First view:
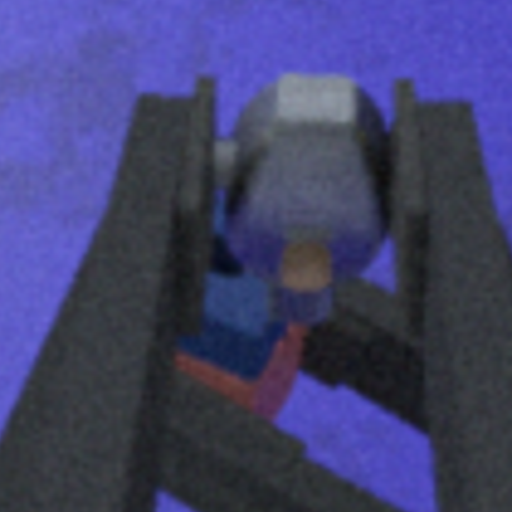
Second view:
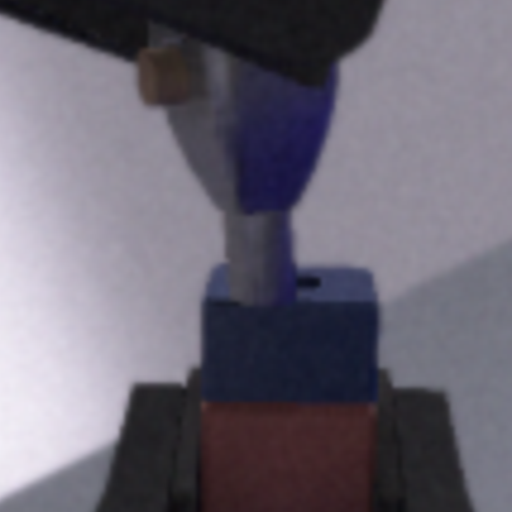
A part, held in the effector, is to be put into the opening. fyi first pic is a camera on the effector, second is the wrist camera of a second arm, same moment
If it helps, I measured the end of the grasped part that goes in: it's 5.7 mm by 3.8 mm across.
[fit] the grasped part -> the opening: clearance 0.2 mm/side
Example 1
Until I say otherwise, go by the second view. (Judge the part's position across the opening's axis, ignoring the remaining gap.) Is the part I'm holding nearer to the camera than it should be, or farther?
It's nearer than it should be.
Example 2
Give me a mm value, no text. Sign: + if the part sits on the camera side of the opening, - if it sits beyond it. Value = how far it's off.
8.5
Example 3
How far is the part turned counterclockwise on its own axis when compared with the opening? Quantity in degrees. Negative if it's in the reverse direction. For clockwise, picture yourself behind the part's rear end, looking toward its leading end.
25
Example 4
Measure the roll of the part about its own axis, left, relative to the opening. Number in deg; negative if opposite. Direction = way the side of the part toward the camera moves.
-25
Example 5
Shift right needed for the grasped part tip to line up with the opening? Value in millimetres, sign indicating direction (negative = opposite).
1.9
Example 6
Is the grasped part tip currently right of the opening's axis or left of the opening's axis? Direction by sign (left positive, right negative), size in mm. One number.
1.9
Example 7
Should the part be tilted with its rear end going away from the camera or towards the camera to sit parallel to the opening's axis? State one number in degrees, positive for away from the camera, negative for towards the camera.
0
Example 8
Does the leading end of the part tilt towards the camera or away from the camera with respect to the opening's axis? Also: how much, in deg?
0°
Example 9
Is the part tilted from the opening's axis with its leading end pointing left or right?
right
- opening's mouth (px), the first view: (219, 254)
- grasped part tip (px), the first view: (297, 305)
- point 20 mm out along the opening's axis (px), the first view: (234, 100)
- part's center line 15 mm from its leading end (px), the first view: (306, 207)
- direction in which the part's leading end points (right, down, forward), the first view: [-0.07, 0.60, 0.80]
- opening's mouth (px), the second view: (291, 281)
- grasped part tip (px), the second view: (263, 299)
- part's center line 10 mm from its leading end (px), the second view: (251, 153)
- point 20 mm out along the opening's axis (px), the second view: (296, 3)
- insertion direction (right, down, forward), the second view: [-0.03, 0.97, 0.24]
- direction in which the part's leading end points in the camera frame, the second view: [0.07, 0.97, 0.24]
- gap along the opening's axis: 0.3 mm
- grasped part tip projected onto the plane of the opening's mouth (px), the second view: (263, 304)
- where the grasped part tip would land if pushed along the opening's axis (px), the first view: (297, 307)
